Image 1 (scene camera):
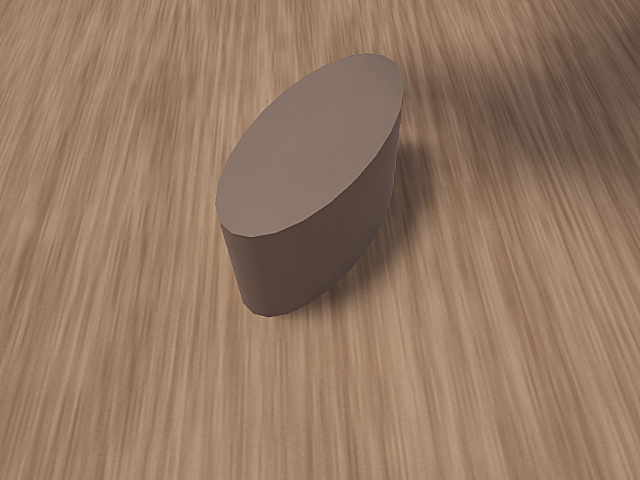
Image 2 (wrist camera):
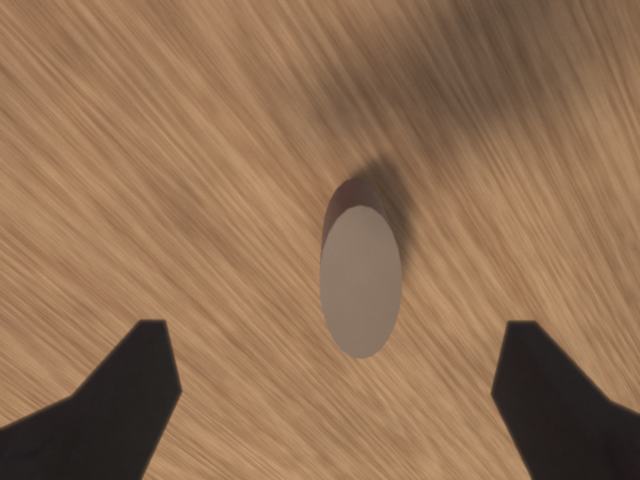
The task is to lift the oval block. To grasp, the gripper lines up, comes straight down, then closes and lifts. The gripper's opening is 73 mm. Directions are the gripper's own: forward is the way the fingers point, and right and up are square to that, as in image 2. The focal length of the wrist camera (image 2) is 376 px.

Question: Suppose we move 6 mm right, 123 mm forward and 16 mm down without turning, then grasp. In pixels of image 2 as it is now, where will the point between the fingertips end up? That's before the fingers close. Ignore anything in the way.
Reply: (345, 220)

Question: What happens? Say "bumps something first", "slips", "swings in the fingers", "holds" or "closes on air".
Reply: holds

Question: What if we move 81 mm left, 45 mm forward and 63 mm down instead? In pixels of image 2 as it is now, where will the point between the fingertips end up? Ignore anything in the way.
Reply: (139, 398)

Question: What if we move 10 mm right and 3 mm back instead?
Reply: (382, 370)

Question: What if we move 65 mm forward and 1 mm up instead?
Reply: (333, 237)

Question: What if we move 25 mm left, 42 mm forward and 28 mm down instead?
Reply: (263, 335)

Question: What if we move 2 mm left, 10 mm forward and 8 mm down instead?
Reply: (327, 357)

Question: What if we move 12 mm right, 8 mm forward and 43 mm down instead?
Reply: (377, 452)

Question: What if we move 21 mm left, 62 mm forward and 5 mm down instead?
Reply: (278, 255)

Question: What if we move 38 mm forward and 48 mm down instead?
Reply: (334, 386)
